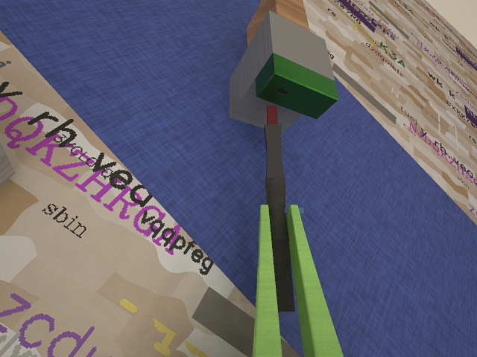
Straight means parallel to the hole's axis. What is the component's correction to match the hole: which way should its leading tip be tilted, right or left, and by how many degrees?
Left, 2 degrees
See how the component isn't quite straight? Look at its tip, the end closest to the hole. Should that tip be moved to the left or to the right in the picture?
Left
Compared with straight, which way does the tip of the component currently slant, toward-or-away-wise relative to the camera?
Toward the camera
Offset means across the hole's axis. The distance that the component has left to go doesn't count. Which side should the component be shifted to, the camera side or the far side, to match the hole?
The camera side, 9 mm.
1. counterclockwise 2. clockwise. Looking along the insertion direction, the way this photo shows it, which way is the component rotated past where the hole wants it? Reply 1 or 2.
1
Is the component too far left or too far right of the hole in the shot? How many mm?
Left, 6 mm
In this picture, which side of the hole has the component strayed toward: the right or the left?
It has strayed toward the left.
